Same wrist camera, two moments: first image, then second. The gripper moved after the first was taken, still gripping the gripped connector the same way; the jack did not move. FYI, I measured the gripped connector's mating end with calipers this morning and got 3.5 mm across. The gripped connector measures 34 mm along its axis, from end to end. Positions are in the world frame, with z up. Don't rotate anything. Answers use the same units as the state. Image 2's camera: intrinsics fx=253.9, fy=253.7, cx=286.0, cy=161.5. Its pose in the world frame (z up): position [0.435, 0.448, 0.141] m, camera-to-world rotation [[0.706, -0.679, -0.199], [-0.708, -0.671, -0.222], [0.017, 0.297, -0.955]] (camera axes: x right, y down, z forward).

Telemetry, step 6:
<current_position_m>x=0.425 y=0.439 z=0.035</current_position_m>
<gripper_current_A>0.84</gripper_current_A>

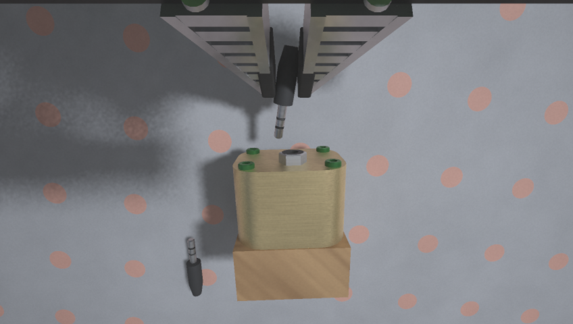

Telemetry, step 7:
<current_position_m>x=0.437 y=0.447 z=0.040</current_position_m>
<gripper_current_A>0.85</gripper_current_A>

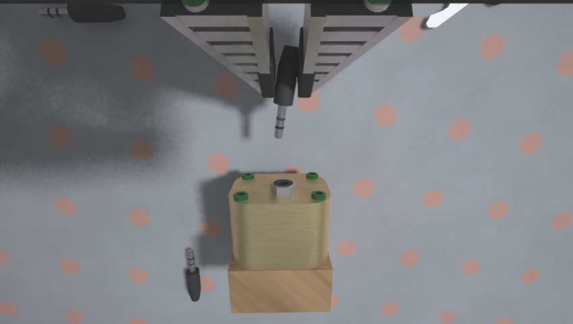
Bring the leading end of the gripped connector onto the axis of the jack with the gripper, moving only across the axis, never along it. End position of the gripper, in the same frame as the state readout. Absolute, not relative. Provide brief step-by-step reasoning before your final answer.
Now at x=0.437 y=0.447 z=0.040
Move by x=0.001 y=-0.001 z=0.006
x: 0.437 + 0.001 = 0.438
y: 0.447 - 0.001 = 0.446
z: 0.040 + 0.006 = 0.046
=> x=0.438 y=0.446 z=0.046
